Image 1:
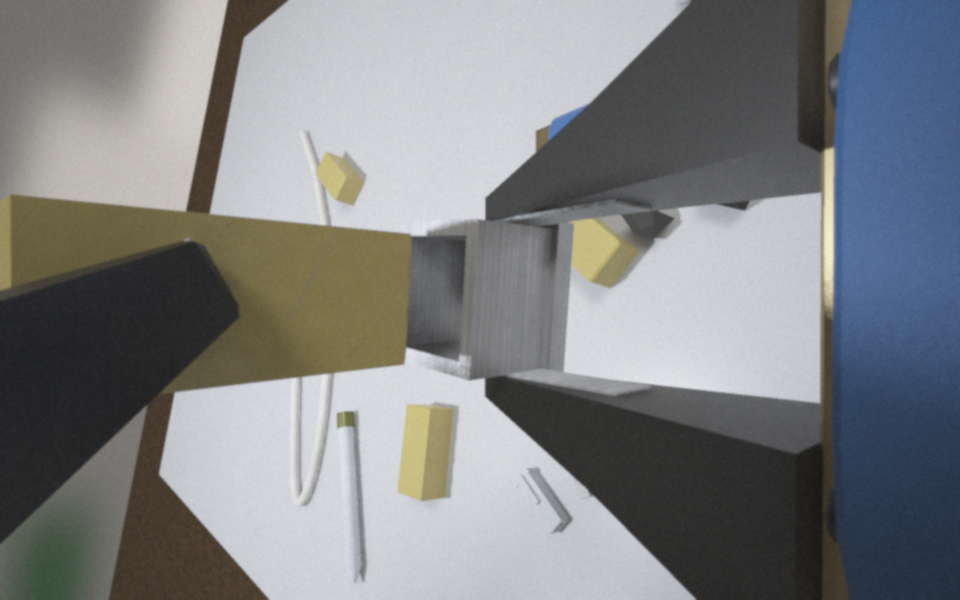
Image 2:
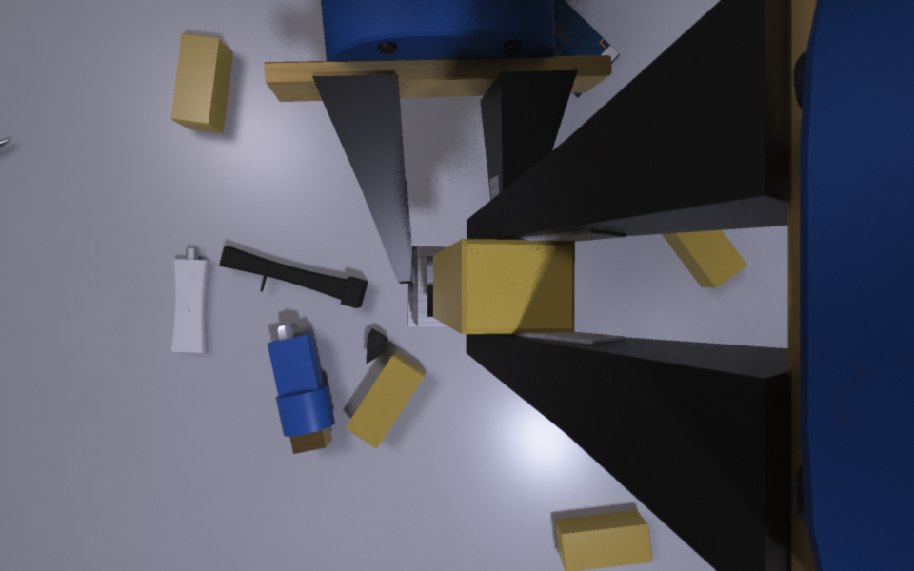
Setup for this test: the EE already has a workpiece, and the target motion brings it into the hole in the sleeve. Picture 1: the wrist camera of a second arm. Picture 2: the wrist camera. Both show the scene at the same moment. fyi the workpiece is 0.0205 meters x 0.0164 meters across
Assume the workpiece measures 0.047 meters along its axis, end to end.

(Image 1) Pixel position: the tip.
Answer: (382, 295)
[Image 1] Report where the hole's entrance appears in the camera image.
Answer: (430, 295)
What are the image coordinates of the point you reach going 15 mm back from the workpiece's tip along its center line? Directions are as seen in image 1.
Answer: (296, 295)
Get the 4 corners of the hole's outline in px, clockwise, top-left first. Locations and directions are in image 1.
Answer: (404, 235), (466, 235), (459, 362), (399, 346)
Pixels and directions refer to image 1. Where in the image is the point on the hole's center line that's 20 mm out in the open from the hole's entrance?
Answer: (329, 295)
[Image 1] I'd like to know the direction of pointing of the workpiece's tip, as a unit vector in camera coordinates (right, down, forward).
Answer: [0.71, -0.01, 0.70]
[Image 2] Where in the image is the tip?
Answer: (470, 286)
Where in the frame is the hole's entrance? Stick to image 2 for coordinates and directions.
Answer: (464, 286)
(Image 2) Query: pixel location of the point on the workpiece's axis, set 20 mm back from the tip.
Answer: (486, 286)
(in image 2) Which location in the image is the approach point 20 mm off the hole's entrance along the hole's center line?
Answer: (478, 286)
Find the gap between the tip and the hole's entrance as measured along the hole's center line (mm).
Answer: 10.3
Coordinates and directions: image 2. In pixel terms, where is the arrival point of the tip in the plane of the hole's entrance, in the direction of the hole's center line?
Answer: (464, 286)
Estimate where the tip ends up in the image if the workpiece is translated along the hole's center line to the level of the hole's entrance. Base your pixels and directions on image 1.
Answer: (430, 295)
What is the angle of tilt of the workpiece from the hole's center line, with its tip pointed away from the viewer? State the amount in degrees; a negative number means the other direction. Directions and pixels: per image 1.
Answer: 0.0
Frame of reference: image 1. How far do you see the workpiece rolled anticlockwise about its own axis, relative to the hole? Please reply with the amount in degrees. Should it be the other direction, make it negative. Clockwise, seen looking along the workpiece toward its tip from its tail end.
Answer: 0.0
